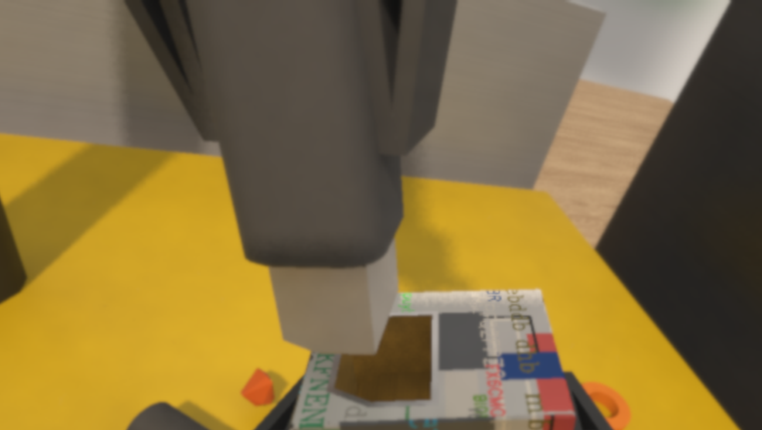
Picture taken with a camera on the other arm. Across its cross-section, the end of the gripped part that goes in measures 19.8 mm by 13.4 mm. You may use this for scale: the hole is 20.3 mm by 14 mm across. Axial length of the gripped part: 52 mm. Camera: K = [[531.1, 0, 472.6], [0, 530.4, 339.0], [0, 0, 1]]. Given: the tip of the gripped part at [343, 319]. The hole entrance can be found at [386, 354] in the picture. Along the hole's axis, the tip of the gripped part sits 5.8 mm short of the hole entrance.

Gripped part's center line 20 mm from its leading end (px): [325, 183]
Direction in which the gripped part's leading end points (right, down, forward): [-0.01, 0.86, 0.51]
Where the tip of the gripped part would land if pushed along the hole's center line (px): [349, 349]

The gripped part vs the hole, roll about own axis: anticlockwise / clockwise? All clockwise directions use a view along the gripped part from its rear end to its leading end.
Clockwise

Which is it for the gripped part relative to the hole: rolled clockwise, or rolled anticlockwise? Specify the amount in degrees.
5° clockwise

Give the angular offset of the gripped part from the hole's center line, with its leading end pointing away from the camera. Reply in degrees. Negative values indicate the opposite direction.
-8

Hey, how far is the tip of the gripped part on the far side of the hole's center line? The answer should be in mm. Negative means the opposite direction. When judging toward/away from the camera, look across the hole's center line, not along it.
3

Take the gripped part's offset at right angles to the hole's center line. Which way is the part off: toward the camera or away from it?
Away from the camera, 3 mm.

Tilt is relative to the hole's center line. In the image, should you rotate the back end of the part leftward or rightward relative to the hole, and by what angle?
Leftward, 2°

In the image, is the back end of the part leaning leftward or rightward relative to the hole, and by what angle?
Rightward, 2°
